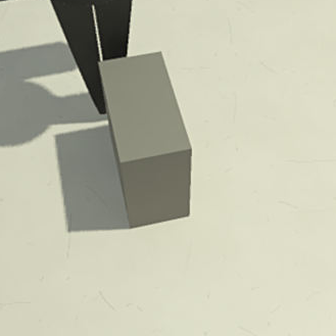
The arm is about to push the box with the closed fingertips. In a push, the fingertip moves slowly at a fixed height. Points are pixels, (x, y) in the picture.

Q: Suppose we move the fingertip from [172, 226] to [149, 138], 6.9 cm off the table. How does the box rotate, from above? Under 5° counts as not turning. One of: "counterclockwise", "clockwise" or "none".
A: none
